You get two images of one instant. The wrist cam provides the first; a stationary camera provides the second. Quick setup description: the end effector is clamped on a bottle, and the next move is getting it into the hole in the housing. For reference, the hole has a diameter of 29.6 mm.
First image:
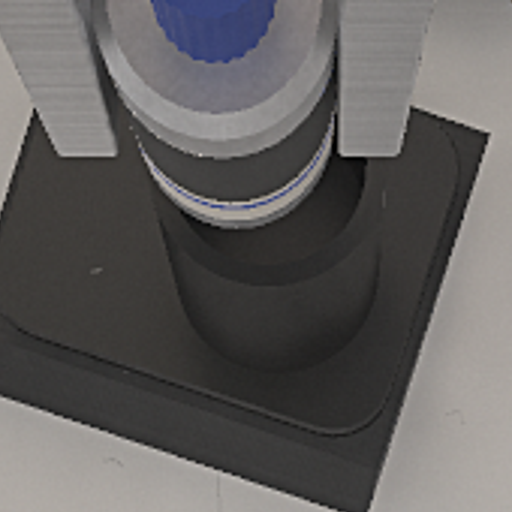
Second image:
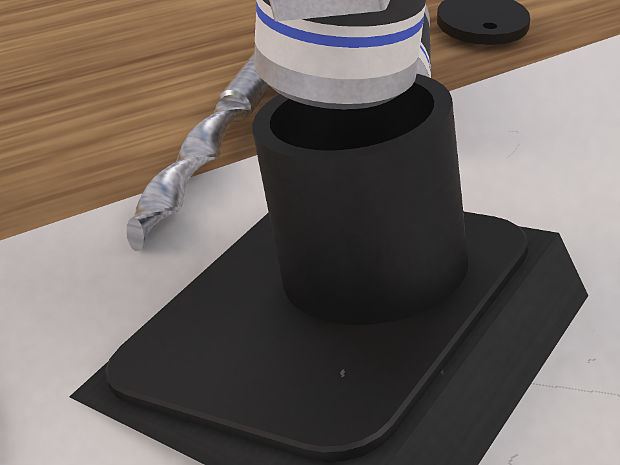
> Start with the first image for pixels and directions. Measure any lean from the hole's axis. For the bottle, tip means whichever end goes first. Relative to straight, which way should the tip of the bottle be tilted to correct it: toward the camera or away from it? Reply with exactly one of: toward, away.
toward
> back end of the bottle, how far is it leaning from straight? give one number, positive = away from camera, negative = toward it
-13°
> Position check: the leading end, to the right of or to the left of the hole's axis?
left
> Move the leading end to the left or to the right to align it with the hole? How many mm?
3.9 mm right
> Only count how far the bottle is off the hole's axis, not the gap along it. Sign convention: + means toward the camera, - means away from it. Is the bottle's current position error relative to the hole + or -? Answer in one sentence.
The error is -.
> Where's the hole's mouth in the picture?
[267, 164]
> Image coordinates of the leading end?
[236, 124]
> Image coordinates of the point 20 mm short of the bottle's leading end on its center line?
[227, 70]
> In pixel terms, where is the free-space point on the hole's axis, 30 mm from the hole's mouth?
[256, 33]
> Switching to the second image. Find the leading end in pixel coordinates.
[334, 77]
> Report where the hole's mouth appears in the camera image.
[351, 111]
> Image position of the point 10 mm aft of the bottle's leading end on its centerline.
[338, 23]
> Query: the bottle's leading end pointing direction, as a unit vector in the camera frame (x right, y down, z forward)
[-0.07, 0.84, 0.54]
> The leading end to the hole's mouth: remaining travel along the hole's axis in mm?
8.4 mm
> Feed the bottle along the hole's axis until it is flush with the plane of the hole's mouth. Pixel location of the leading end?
[341, 121]
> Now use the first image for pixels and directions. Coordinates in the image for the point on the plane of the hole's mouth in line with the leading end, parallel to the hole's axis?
[240, 157]
